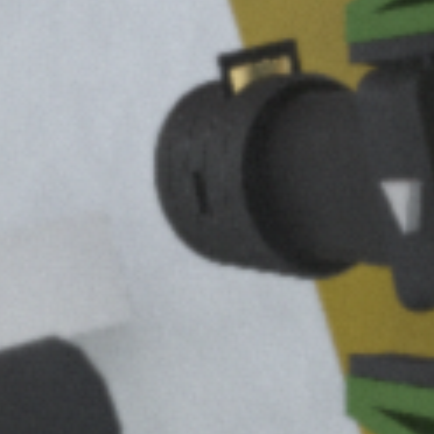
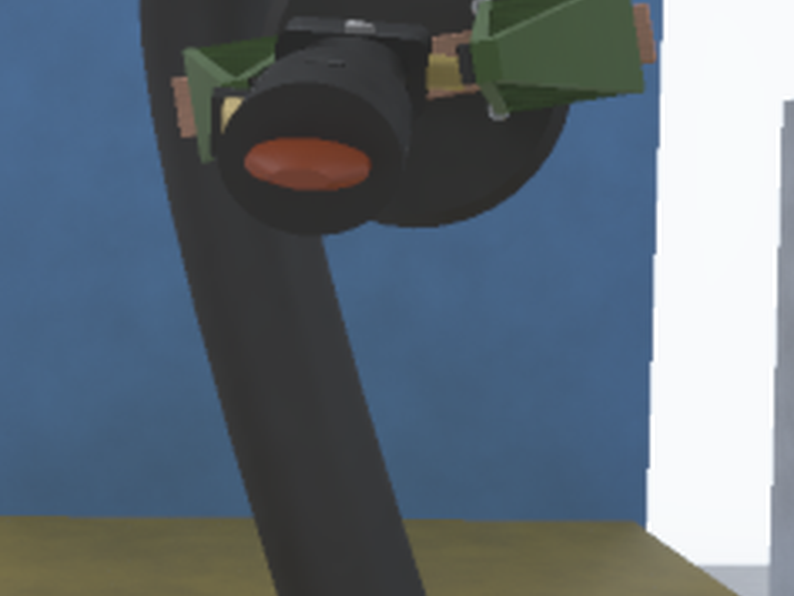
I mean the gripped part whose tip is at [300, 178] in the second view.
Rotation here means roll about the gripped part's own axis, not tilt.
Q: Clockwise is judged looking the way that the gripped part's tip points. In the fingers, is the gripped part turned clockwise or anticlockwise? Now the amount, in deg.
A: 13 deg anticlockwise
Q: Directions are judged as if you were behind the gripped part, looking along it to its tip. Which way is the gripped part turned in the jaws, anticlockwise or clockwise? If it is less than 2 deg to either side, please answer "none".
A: Anticlockwise
